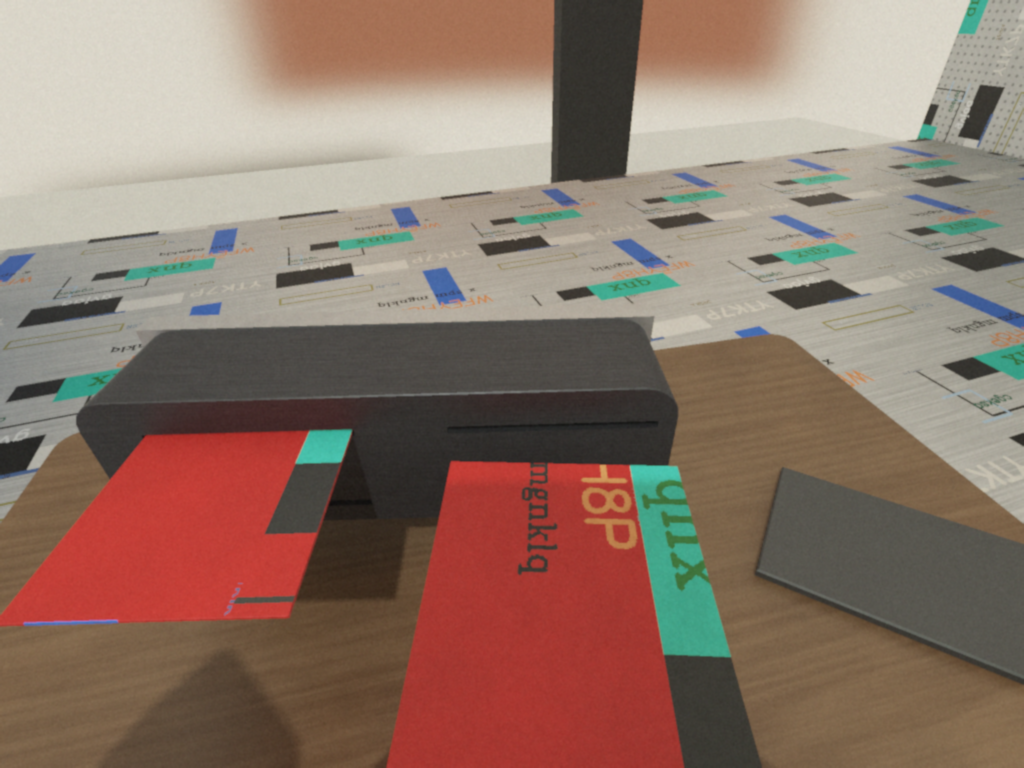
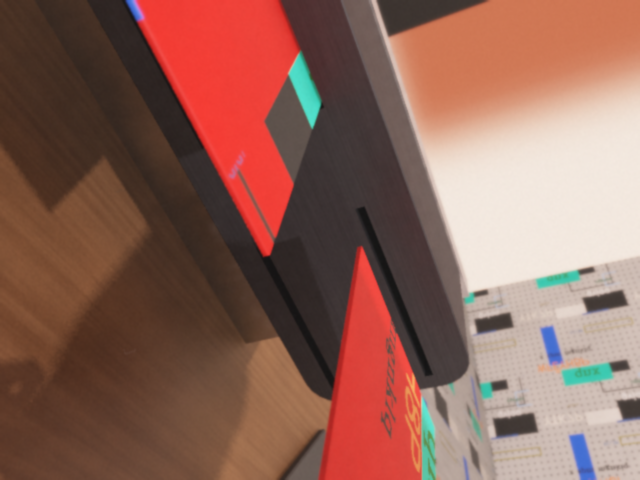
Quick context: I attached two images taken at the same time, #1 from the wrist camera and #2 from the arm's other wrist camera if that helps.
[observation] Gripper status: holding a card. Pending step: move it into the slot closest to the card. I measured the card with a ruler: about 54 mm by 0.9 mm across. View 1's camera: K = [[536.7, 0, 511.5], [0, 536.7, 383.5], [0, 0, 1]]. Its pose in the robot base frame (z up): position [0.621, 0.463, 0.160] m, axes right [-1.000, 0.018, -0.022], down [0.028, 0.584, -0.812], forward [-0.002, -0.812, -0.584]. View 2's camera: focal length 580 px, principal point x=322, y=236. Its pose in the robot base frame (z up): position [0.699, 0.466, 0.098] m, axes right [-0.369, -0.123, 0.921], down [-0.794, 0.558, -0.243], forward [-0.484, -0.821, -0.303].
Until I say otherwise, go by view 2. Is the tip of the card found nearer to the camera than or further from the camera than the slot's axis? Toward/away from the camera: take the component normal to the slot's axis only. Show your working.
View 2: tip at x=399, y=344, slot at x=397, y=299
View 1: tip at x=562, y=464, slot at x=552, y=427
Let g be the gap along the axis, d the offset away from view 2's camera, and s the offset to the right in view 2
s ≈ 0.6 mm
In view 2 it looks 10.0 mm out along the axis: 0.64 g + 0.76 d = 10.0
In view 1 it looks 1.3 mm across the axis (right is positive): 0.9 d + 0.43 s = 1.3
Solving: g = 14.3 mm, d = 1.2 mm
Answer: further
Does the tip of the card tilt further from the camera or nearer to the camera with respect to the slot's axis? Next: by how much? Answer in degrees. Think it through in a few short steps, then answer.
If it were straight, the card would be seen about 44° from end-on
It's seen about 40° from end-on
Its rear end leans 44 - 40 = 4° nearer to the camera, so its tip points further from the camera
Answer: further, 4 degrees
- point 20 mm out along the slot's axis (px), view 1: x=559, y=483
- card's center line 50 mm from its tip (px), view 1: x=569, y=676
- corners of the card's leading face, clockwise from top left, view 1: x=456, y=461, x=671, y=465, x=670, y=468, x=457, y=463
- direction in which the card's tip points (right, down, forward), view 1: [0.05, -0.57, 0.82]
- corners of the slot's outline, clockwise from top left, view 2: x=355, y=209, x=364, y=206, x=433, y=374, x=424, y=376
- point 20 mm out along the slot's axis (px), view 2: x=396, y=359
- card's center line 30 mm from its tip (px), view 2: x=395, y=451
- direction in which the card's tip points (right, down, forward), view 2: [0.14, -0.50, 0.86]
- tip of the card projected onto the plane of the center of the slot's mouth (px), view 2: x=400, y=303
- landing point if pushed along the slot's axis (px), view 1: x=557, y=426
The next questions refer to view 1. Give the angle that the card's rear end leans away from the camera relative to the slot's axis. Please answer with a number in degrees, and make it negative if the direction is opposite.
-1
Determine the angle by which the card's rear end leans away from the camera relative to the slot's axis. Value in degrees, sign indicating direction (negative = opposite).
-1
